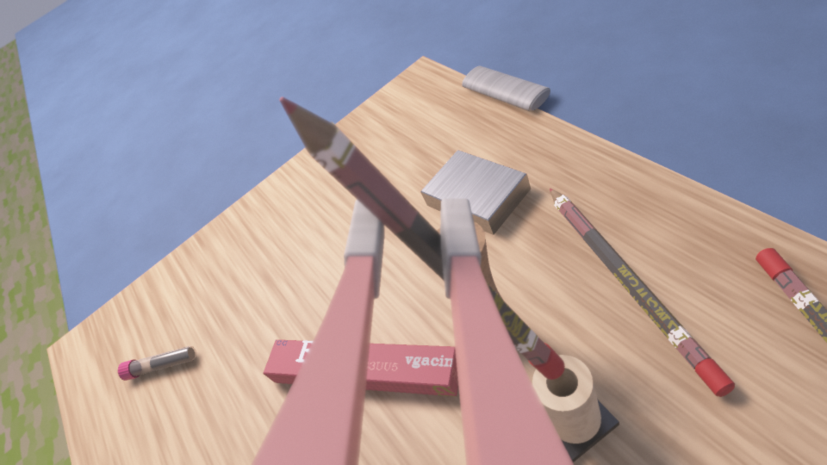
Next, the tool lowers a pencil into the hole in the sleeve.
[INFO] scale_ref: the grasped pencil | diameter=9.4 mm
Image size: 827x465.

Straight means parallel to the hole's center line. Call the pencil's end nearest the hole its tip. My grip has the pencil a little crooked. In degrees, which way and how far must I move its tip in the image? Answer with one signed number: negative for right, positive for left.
13°

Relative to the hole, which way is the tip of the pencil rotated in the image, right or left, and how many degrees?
Right, 13 degrees

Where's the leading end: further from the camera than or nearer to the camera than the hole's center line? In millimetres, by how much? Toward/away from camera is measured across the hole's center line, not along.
2.0 mm nearer

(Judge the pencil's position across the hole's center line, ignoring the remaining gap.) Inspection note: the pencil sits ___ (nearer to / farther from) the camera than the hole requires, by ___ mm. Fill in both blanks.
Nearer to, 2.0 mm

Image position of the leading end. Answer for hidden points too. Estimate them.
[553, 368]

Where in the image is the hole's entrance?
[562, 382]

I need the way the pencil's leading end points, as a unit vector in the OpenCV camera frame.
[0.54, 0.52, 0.66]

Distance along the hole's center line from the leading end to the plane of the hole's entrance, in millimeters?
18.3 mm

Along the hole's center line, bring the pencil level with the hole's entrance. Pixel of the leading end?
[560, 387]
